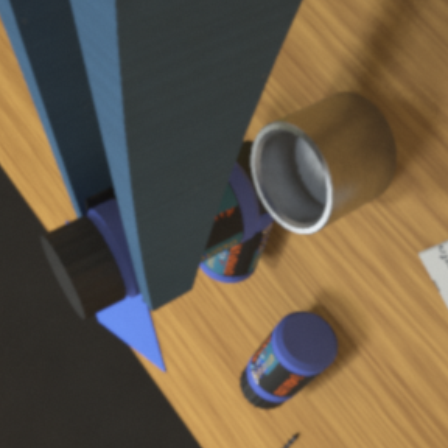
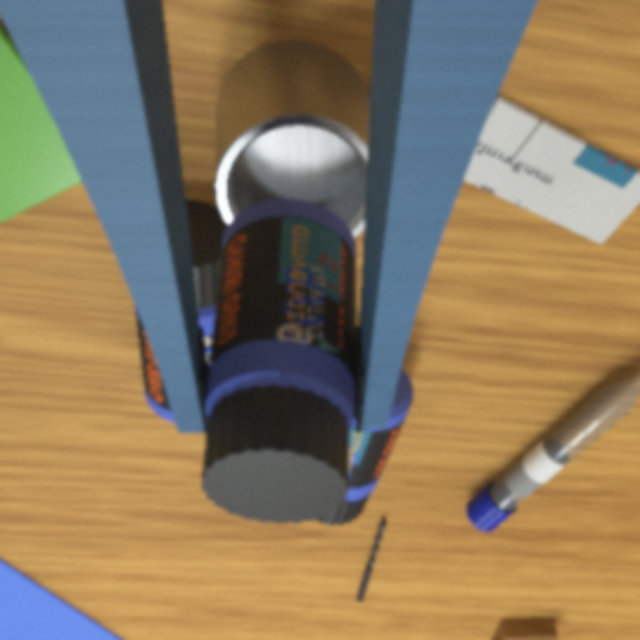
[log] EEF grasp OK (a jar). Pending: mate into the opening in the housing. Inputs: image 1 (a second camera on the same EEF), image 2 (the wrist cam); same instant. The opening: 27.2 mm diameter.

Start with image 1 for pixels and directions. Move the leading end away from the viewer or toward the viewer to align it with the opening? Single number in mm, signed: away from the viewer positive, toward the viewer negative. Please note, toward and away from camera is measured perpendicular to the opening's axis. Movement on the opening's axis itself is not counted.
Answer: 0.5
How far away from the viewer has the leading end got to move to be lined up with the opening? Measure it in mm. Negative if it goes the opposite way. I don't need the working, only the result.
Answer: 0.5
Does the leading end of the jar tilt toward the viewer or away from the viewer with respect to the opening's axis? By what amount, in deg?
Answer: toward, 8°
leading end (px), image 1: [236, 193]
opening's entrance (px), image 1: [288, 180]
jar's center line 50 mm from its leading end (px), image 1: [73, 273]
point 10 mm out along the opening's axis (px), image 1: [262, 194]
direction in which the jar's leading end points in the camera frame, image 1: [0.86, -0.46, 0.22]
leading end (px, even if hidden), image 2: [290, 242]
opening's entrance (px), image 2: [299, 192]
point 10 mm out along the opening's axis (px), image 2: [301, 225]
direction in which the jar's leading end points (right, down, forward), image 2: [0.02, -0.89, 0.45]
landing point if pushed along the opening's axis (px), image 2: [286, 182]
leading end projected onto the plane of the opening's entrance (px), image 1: [285, 169]
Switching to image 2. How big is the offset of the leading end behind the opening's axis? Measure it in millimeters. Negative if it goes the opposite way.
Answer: -2.5
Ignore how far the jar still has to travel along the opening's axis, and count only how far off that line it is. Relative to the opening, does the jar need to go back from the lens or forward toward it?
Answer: Back from the lens, 2.5 mm.
